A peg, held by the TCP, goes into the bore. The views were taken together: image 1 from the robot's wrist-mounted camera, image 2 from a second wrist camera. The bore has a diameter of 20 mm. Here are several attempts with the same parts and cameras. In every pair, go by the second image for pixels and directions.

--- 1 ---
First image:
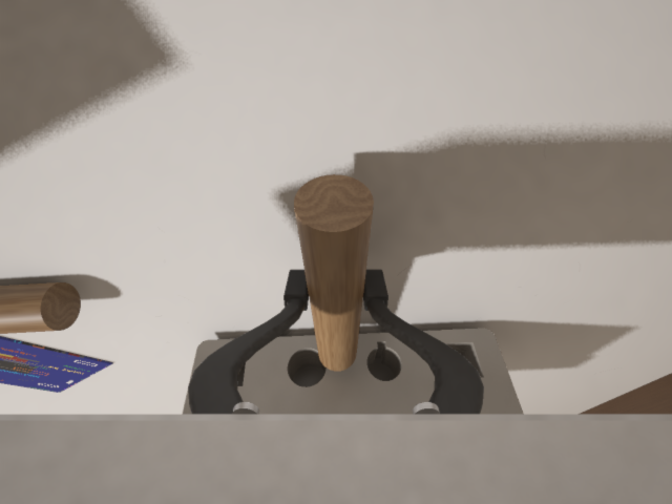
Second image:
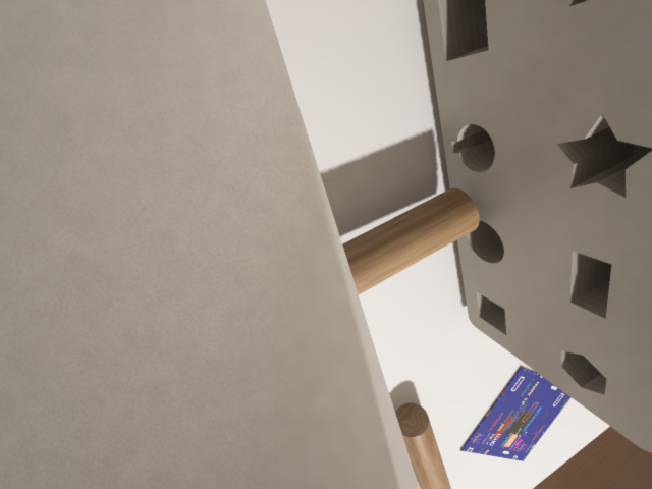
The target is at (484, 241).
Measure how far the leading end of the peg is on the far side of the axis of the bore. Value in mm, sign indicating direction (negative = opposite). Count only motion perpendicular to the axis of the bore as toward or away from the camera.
-5
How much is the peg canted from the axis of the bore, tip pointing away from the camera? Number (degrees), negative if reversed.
1.2
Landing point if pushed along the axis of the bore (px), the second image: (471, 204)

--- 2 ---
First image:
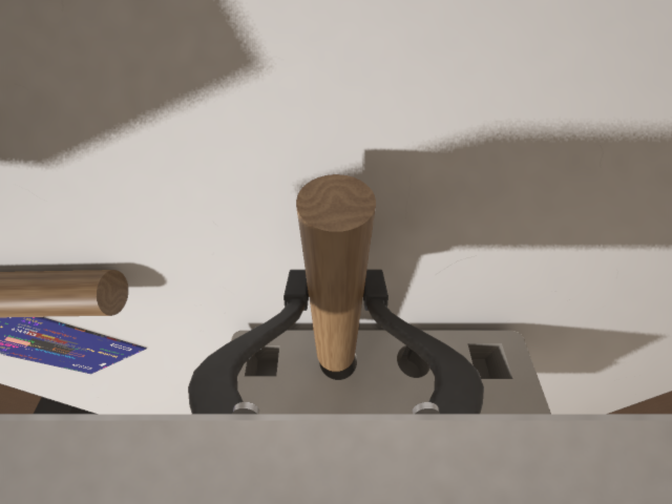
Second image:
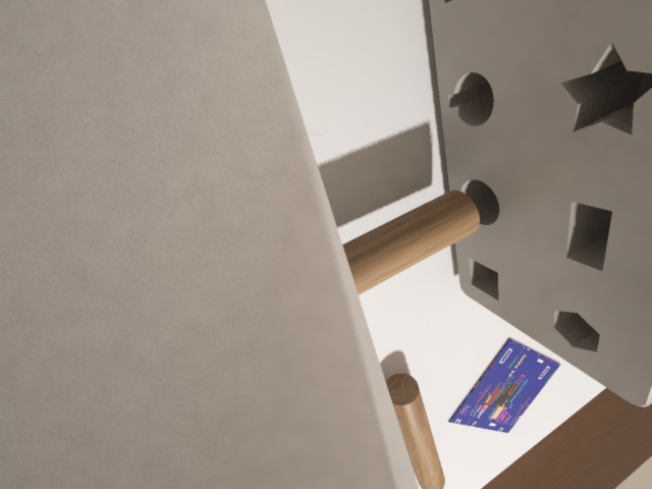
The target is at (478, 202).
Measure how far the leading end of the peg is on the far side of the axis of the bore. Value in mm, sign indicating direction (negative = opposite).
2
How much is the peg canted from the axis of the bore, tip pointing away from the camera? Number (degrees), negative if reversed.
0.7
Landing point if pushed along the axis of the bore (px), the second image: (475, 204)
